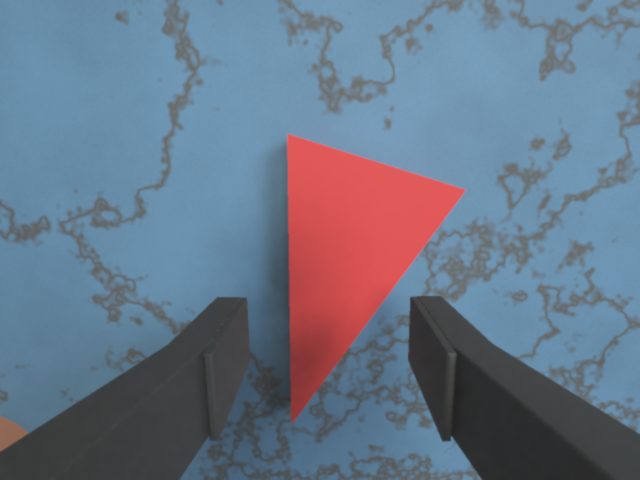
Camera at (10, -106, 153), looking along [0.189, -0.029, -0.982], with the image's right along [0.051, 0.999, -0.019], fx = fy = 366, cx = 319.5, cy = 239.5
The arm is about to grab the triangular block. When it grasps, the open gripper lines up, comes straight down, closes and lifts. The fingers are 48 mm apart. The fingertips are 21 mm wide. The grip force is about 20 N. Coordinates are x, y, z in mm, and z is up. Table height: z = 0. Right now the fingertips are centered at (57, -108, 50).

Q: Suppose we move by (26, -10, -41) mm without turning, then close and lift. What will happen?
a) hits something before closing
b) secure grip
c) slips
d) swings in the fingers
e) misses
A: b
